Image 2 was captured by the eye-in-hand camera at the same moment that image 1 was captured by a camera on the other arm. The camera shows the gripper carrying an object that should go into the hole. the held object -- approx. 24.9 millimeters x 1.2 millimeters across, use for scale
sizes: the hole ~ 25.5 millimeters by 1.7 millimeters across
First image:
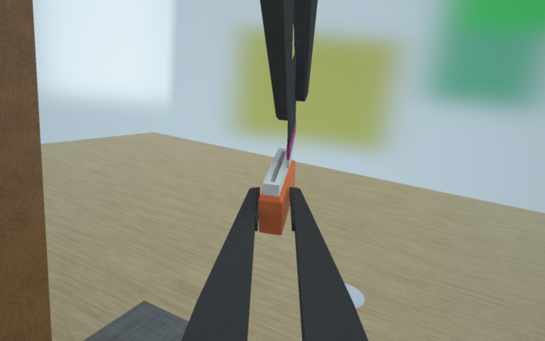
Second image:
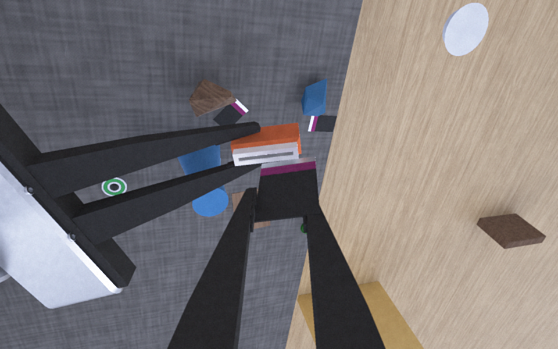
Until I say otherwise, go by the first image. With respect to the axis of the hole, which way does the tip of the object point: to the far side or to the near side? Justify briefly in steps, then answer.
If it were straight, the object would be seen about 62° from end-on
It's seen about 60° from end-on
Its back end leans 62 - 60 = 2° to the near side, so its tip points to the far side
Final answer: Far side
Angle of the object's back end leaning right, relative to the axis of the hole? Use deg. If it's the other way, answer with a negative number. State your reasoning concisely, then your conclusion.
Tip at (291, 152)
30 mm back along its center line: (293, 84)
If it were straight, that would be at (293, 83)
The difference has a component of 0.3 px left
At about 2.62 px/mm, that's 0.3 / 2.62 = 0.1 mm
Its back end leans asin(0.1 / 30) = 0° that way
Final answer: 0
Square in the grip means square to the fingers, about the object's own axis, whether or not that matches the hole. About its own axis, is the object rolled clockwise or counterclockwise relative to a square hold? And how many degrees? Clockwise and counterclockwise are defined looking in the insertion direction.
Counterclockwise, 11°
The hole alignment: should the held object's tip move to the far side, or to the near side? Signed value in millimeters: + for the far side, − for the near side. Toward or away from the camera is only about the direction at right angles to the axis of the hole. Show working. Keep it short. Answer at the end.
The first image: tip at (291, 152), hole at (278, 164)
The second image: tip at (288, 161), hole at (265, 156)
Let g be the gap along the axis, d the offset away from the first image's camera, and s the offset to the right in the first image
s ≈ 5.1 mm
In the first image it looks 5.1 mm out along the axis: 0.87 g + 0.49 d - 0.01 s = 5.1
In the second image it looks 10.6 mm across the axis (right is positive): 0.93 d + 0.38 s = 10.6
Solving: g = 0.7 mm, d = 9.3 mm
Final answer: -9.3
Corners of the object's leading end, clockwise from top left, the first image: (292, 139), (295, 139), (289, 168), (286, 168)
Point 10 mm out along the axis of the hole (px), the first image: (279, 142)
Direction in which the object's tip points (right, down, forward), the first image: [0.00, 0.85, 0.53]
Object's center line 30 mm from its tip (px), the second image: (286, 201)
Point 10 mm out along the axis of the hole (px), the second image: (264, 168)
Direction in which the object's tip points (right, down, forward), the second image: [0.03, -0.55, 0.83]
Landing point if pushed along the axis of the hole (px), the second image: (288, 160)
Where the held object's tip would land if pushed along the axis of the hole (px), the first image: (291, 154)
